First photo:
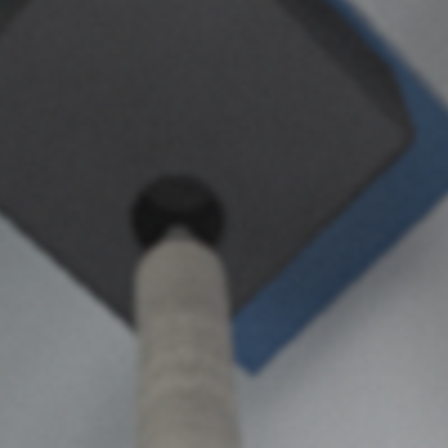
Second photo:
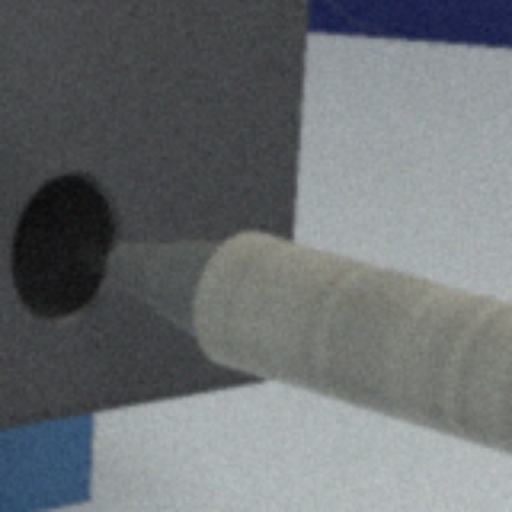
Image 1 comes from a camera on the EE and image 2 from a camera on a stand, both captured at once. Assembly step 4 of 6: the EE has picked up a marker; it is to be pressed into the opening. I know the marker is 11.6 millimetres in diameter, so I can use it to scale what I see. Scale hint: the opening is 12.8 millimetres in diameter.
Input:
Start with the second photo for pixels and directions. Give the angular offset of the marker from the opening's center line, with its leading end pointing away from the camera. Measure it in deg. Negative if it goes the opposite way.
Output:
-0.6
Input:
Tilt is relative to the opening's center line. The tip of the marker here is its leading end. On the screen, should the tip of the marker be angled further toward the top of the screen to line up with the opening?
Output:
No
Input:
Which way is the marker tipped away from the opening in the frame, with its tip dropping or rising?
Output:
rising
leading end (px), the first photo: x=178, y=226
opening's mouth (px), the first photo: x=177, y=222
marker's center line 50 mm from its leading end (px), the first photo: x=186, y=395
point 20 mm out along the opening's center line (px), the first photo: x=175, y=276
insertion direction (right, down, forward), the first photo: [0.00, -0.57, 0.82]
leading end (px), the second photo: x=81, y=251
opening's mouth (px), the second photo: x=67, y=248
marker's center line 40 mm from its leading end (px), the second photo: x=428, y=354
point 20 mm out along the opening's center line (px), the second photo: x=232, y=286
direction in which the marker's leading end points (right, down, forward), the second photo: [-0.69, -0.26, 0.67]
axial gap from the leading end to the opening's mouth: 0.0017 m
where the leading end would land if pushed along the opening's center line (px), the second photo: x=67, y=248
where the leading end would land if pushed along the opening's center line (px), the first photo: x=178, y=222
